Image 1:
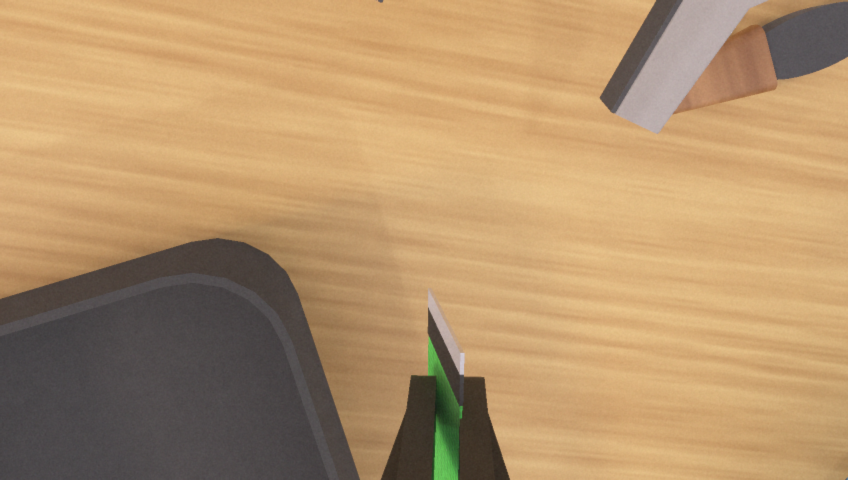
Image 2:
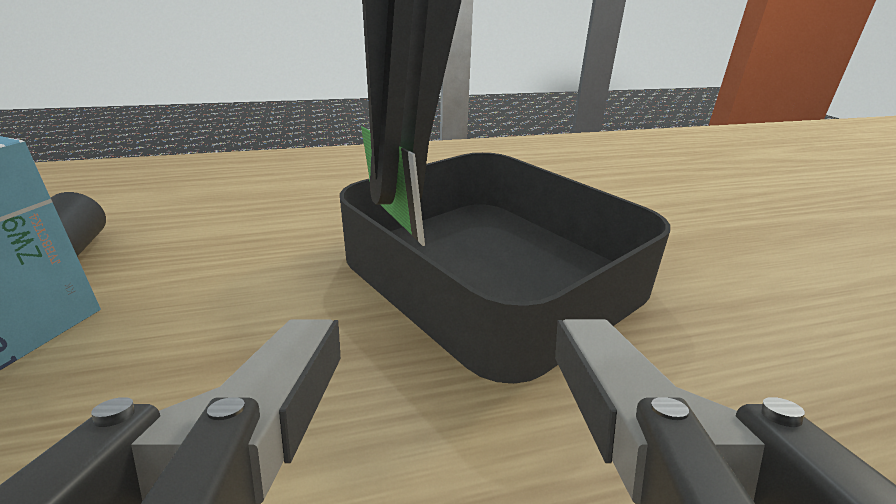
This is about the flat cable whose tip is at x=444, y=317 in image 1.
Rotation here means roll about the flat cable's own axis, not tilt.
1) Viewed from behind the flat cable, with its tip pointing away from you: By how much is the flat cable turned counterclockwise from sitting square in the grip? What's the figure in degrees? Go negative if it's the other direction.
-13
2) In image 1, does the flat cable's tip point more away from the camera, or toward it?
toward
